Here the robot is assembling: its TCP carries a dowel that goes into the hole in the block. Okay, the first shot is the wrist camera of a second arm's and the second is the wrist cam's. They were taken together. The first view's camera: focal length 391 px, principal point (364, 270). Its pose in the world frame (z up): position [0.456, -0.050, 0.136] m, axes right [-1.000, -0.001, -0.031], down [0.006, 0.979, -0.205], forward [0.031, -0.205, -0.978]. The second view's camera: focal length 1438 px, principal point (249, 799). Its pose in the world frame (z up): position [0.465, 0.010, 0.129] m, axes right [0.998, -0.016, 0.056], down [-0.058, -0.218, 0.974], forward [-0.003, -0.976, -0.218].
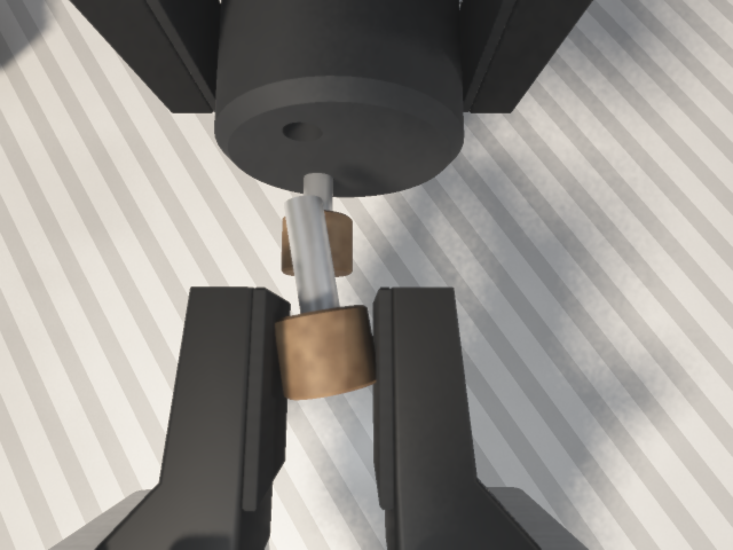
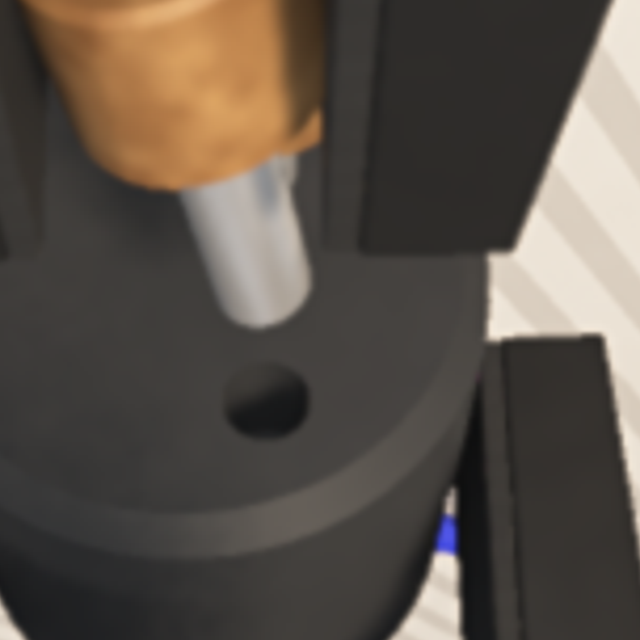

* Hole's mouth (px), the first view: (302, 132)
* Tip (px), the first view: (303, 202)
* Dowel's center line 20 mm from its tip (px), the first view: (322, 323)
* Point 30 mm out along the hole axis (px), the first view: (298, 317)
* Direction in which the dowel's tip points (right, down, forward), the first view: [-0.18, -0.97, 0.14]
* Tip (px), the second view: (262, 283)
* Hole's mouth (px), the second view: (266, 401)
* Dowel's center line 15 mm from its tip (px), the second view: (213, 120)
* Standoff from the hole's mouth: 11.3 mm
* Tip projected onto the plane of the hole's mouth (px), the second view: (264, 380)
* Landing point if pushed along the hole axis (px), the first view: (304, 137)
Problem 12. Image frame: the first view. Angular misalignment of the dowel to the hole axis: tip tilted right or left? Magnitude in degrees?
10 degrees left
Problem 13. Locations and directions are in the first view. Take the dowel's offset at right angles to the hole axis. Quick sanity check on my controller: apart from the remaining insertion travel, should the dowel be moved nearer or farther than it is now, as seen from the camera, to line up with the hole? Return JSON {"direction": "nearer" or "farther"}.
{"direction": "nearer"}
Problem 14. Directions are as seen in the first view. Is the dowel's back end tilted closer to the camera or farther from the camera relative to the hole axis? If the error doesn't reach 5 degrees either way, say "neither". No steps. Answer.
neither
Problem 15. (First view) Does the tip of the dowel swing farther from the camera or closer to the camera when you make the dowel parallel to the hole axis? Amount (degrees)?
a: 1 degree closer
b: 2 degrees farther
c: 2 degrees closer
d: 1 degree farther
c
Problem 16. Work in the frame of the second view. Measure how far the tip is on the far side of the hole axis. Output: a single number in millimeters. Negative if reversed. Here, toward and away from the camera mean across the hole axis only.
1.7
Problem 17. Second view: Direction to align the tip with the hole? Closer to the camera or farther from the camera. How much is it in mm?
1.7 mm closer
